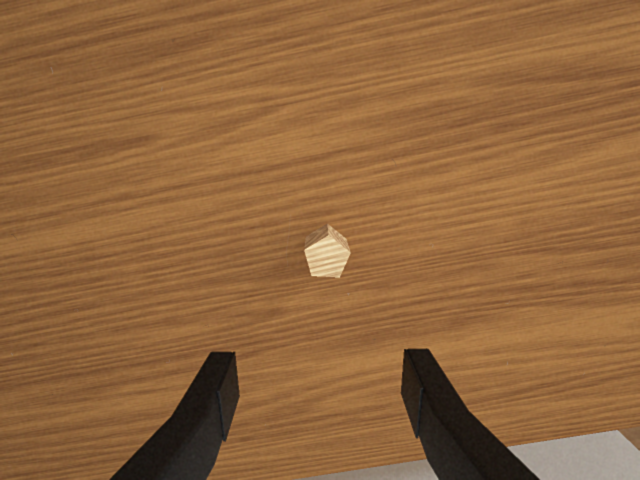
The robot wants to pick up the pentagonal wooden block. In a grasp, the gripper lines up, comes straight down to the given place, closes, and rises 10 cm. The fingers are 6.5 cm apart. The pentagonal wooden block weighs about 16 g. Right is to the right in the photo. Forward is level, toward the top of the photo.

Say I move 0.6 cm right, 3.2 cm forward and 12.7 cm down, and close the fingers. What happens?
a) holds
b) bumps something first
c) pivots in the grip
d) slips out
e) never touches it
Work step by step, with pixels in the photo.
Open fingertips: (282, 220) and (369, 219)
Their height above the table: 2.1 cm
Way in: clear.
The fingers overlap it by 1.4 cm from their tips.
They meet a corner or a slope.
That's too steep for friction to hold.
Answer: d

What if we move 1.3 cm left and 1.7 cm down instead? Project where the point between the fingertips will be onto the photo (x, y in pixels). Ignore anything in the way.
(290, 346)

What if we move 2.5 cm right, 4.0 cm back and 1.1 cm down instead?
(373, 428)

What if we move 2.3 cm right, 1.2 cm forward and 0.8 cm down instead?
(376, 334)

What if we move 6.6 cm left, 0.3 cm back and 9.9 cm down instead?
(224, 279)

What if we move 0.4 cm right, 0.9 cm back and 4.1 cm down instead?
(326, 333)

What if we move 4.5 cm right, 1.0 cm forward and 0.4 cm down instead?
(431, 344)

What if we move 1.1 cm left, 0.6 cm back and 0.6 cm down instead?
(292, 374)

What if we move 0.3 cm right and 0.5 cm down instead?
(326, 364)
